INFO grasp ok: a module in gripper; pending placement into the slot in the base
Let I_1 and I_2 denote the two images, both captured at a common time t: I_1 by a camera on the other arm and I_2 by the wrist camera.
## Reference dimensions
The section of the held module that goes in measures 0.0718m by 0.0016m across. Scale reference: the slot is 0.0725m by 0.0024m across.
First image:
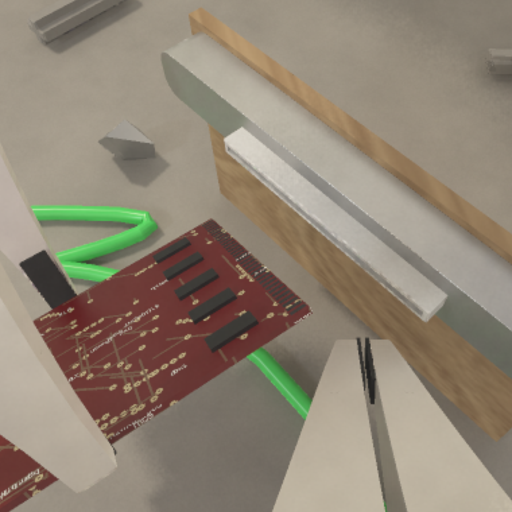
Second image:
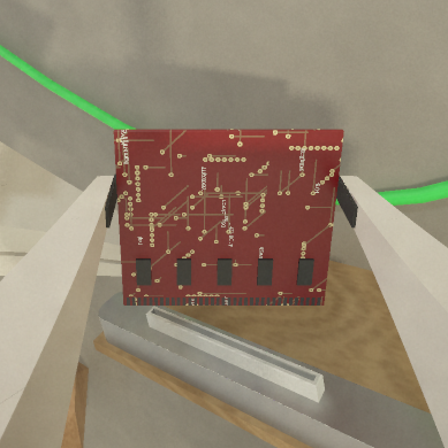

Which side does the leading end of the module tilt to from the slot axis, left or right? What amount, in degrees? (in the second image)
left, 11°
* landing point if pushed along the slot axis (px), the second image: (232, 344)
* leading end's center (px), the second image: (223, 304)
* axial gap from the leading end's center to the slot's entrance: 18.7 mm
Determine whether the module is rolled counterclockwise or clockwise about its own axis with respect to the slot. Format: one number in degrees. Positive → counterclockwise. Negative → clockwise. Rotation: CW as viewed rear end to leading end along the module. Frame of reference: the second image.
+36
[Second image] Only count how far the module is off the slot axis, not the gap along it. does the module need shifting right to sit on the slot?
no
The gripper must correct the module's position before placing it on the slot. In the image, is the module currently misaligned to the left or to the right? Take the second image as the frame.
To the right
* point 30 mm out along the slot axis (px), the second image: (208, 275)
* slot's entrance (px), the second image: (223, 340)
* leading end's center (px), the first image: (252, 255)
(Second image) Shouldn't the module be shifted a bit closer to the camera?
No
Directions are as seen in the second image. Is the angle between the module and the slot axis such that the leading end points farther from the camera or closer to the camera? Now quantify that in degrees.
farther, 3°
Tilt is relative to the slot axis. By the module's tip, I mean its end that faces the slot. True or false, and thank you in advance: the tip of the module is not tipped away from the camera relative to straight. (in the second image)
False
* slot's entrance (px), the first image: (316, 224)
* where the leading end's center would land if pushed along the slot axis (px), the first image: (305, 214)
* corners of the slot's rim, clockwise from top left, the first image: (228, 147), (420, 310), (419, 314), (229, 152)
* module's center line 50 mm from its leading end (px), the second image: (227, 182)
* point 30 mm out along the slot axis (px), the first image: (228, 294)
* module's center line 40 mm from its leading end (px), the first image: (107, 343)
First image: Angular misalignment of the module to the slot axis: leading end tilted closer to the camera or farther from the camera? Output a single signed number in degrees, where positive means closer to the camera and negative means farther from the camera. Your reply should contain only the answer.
+9
